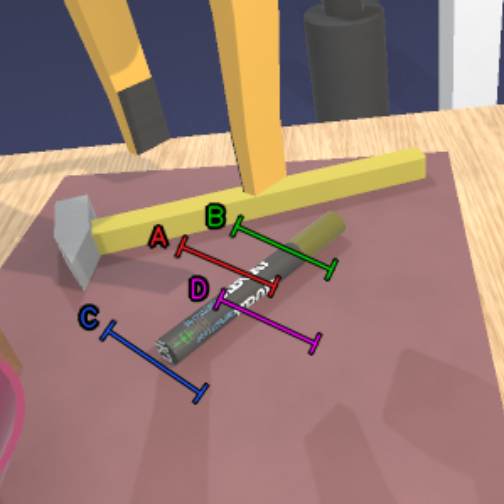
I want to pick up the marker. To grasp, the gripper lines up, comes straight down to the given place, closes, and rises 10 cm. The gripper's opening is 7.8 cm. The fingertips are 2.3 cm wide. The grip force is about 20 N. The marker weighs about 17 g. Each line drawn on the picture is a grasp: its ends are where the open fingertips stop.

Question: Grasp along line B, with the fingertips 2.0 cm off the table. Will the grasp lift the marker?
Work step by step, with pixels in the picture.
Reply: Open fingertips: [236, 226] and [331, 269]
Way in: clear.
Between the pads: nothing. They close 0.4 cm short of it.
Answer: No
